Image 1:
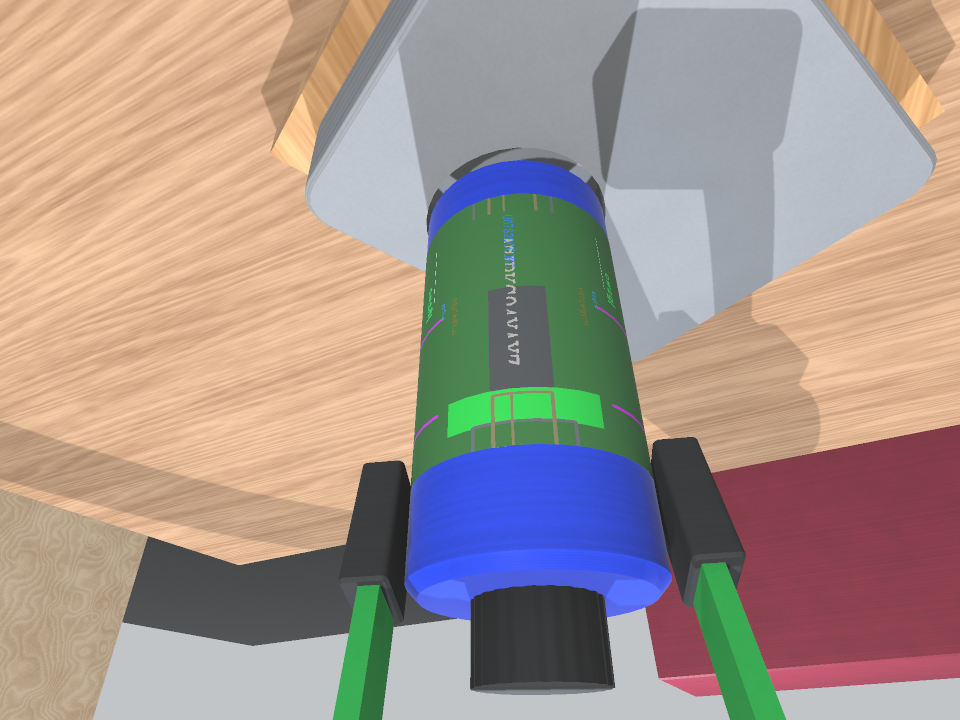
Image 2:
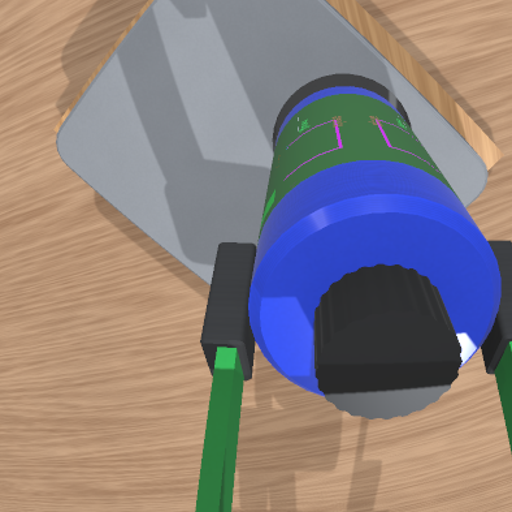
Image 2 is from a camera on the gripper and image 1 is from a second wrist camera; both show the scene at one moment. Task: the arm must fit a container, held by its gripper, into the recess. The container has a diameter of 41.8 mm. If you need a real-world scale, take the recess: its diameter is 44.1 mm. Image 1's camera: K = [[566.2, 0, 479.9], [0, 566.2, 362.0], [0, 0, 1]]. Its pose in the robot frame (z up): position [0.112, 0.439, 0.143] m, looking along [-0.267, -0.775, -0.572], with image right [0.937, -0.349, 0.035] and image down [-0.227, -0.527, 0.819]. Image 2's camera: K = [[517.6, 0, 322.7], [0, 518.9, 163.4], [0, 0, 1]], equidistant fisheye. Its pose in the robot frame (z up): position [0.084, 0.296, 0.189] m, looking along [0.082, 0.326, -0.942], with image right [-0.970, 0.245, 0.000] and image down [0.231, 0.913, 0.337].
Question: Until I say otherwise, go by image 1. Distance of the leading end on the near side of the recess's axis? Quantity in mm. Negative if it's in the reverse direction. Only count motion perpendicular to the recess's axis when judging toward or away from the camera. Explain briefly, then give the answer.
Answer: Image 1: leading end at (515, 229), recess at (515, 226)
Image 2: leading end at (343, 151), recess at (342, 143)
Let g be the gap along the axis, d the offset away from image 1's camera, and s the offset to the right in image 1
s ≈ -0.1 mm
In image 1 it looks 0.8 mm out along the axis: 0.67 g + 0.74 d = 0.8
In image 2 it looks 2.6 mm out along the axis: 0.3 g - 0.95 d - 0.1 s = 2.6
Solving: g = 3.1 mm, d = -1.7 mm
Answer: 1.7
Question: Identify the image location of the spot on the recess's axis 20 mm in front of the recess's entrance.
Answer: (521, 286)
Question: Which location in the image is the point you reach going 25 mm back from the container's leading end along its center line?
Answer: (520, 308)
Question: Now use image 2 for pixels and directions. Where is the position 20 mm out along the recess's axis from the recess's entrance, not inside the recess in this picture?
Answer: (345, 165)
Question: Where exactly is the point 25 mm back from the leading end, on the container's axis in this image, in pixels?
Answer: (350, 181)
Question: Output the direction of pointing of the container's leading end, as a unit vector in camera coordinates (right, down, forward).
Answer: [-0.03, -0.33, 0.94]
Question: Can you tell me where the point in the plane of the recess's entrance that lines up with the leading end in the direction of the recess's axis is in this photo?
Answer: (343, 148)
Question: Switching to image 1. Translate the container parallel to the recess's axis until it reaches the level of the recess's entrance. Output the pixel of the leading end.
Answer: (514, 220)
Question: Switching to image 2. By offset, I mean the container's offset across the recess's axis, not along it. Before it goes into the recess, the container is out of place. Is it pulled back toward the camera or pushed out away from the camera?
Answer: Pushed out
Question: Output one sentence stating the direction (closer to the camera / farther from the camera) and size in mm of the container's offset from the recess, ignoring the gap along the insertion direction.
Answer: The container is 1.7 mm farther from the camera.
